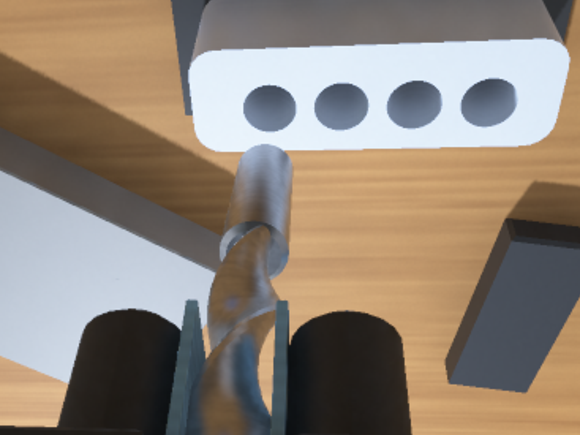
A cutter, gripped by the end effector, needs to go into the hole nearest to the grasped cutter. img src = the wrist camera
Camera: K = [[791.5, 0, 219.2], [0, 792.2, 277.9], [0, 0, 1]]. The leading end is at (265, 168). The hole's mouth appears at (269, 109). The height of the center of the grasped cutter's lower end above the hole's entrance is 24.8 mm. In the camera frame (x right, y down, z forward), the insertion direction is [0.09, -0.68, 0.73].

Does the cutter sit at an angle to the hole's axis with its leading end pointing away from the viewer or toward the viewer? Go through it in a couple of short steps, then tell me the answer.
If it were straight, the cutter would be seen about 35° from end-on
It's seen about 21° from end-on
Its rear end leans 35 - 21 = 14° toward the viewer, so its leading end points away from the viewer
So: Away
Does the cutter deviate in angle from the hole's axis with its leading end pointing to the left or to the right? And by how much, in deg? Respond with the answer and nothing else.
Right, 1°
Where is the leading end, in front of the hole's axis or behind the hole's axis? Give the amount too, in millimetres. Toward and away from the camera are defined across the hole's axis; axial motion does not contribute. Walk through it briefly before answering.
Leading end at (265, 168), hole at (269, 109)
Gap along the axis ≈ 24.8 mm
Pushed straight in, it lands at (270, 103)
Its miss has a component of 5.3 px toward the viewer
Scale that way ≈ 3.99 px/mm
Offset = 5.3 / 3.99 = 1.3 mm
So: In front, 1.3 mm
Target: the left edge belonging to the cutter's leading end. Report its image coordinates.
(243, 167)
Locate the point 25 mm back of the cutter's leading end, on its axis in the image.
(258, 220)
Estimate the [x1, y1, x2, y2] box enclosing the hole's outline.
[243, 85, 296, 131]
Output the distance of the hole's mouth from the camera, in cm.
18.0 cm
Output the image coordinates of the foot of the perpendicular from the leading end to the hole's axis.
(264, 174)
